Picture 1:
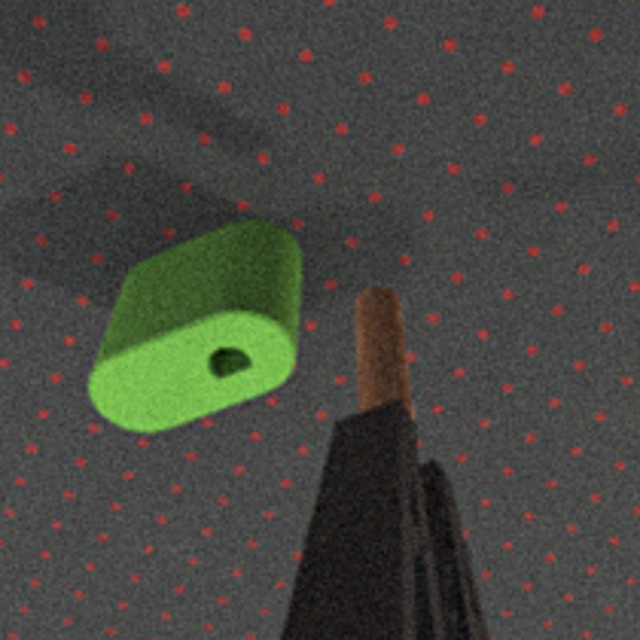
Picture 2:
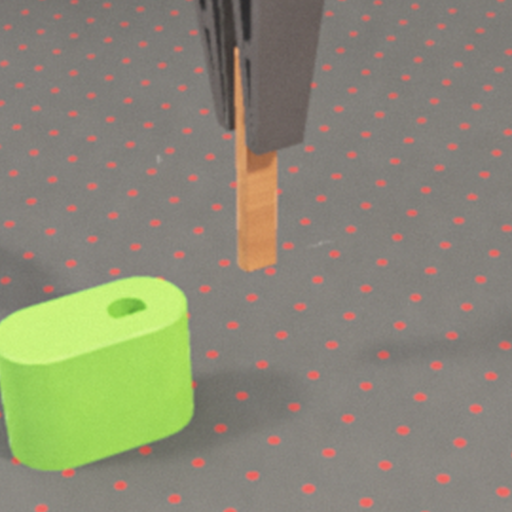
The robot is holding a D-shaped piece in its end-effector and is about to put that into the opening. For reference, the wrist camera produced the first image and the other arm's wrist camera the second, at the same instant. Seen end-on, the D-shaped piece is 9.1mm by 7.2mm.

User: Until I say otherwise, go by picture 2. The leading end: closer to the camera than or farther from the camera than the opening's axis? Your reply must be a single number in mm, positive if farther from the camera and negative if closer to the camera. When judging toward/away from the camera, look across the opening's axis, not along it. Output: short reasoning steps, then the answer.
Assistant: Picture 2: leading end at [257, 264], opening at [126, 308]
Picture 1: leading end at [377, 302], opening at [229, 364]
Let g be the gap along the axis, d the offset away from picture 2's camera, and s the offset to the right in picture 2
s ≈ 31.4 mm
In picture 2 it looks 7.5 mm out along the axis: 0.83 g + 0.55 d - 0.03 s = 7.5
In picture 1 it looks -15.3 mm out along the axis: 0.7 g - 0.69 d - 0.17 s = -15.3
Solving: g = 0.4 mm, d = 14.8 mm
Answer: 14.8

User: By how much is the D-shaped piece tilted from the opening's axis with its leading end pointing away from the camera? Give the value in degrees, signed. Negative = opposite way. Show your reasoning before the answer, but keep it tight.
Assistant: If it were straight, the D-shaped piece would be seen about 58° from end-on
It's seen about 56° from end-on
Its rear end leans 58 - 56 = 2° closer to the camera, so its leading end points farther from the camera
Answer: 2
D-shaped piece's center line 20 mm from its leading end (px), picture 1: [383, 381]
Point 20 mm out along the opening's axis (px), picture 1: [216, 444]
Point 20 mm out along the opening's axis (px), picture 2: [119, 234]
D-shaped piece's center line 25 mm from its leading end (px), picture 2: [256, 172]
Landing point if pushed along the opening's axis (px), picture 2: [257, 265]
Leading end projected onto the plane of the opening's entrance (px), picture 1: [377, 301]

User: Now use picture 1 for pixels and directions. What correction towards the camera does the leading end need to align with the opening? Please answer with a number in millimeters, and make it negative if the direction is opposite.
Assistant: -18.6
